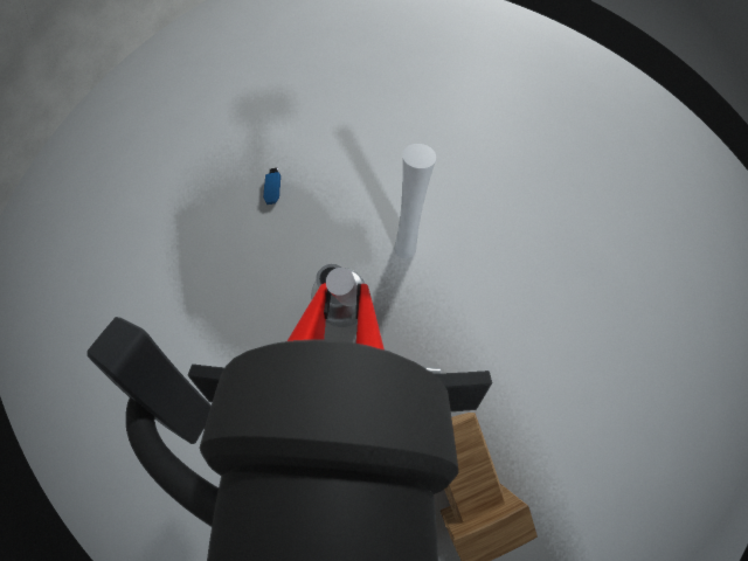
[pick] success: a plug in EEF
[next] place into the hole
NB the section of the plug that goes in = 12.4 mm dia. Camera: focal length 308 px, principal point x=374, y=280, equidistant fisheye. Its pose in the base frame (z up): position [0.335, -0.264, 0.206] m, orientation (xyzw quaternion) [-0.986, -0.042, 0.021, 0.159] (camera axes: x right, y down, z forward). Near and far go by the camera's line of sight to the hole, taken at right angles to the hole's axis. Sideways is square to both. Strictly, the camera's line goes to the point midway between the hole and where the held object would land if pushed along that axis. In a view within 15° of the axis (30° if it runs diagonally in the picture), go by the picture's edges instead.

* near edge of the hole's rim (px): x=335, y=288
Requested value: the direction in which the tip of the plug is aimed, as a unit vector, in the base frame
[0.06, -0.01, -1.00]
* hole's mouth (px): x=331, y=278
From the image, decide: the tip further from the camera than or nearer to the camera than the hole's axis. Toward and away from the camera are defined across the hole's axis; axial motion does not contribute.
nearer
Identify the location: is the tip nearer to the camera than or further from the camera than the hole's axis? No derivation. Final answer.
nearer
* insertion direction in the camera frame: [0.03, 0.32, 0.95]
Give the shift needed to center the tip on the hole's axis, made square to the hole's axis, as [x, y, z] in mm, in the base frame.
[-11.3, 9.9, 0.0]
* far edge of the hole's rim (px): x=326, y=268
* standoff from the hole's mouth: 2.7 mm
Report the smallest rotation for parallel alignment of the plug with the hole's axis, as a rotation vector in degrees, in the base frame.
[0, 3, 0]
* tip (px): x=349, y=296
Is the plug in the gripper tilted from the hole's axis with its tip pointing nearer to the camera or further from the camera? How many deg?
nearer, 2.2°
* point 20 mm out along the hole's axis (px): x=324, y=264
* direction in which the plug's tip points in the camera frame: [0.09, 0.33, 0.94]
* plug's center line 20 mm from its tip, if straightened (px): x=344, y=284
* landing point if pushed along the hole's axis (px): x=349, y=297
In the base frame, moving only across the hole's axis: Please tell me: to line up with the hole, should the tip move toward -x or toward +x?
-x
